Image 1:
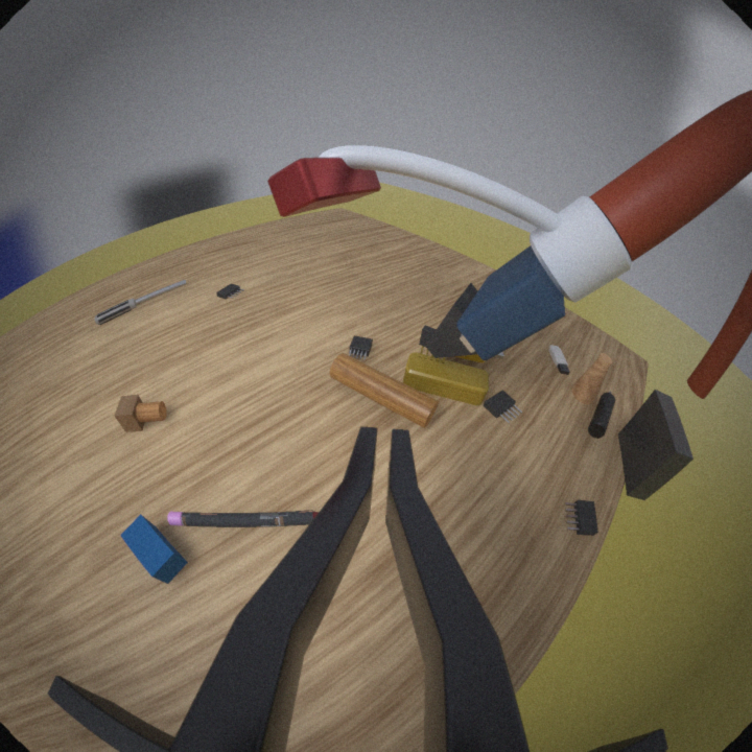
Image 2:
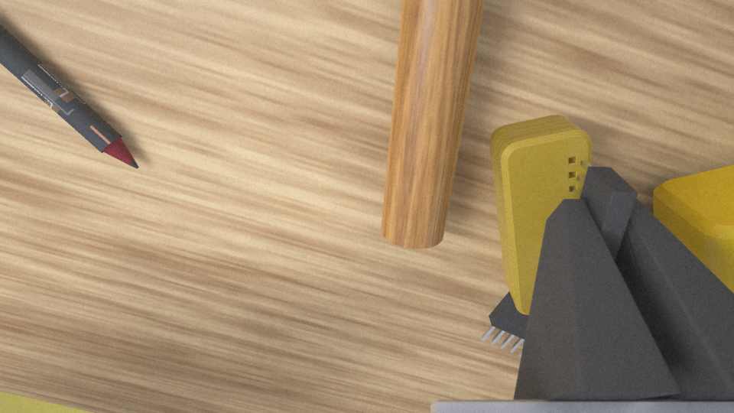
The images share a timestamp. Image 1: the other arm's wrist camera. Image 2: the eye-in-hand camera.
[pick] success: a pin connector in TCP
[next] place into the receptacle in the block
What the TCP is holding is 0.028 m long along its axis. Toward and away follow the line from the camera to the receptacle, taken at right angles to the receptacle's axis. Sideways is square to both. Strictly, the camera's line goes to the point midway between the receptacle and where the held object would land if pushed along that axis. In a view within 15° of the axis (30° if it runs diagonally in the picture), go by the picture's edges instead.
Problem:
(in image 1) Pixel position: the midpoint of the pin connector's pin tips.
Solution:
(432, 357)
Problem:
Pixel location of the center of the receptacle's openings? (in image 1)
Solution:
(431, 359)
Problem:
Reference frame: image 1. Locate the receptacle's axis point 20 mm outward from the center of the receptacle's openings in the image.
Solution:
(436, 341)
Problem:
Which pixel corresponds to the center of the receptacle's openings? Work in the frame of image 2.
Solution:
(573, 189)
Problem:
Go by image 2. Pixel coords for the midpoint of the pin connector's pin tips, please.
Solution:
(575, 191)
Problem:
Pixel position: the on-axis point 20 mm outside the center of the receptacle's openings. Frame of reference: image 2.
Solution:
(600, 219)
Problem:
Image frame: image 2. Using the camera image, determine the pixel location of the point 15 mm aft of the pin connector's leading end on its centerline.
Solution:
(593, 214)
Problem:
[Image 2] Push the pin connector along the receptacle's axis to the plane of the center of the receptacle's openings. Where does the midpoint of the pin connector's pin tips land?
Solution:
(573, 189)
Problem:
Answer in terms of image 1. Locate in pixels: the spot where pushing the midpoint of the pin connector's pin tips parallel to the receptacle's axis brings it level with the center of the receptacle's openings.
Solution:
(431, 359)
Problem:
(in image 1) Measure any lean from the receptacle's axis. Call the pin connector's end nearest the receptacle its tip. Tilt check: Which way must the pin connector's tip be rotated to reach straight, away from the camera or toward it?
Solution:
The tip must be rotated 2.6° toward the camera.
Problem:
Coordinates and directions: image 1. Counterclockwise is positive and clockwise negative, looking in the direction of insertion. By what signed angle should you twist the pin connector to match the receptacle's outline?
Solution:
+13.5°
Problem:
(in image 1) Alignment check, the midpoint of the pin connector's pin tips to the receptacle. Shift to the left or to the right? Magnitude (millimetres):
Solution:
0.0 mm
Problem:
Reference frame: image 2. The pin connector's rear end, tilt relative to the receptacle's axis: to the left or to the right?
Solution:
left
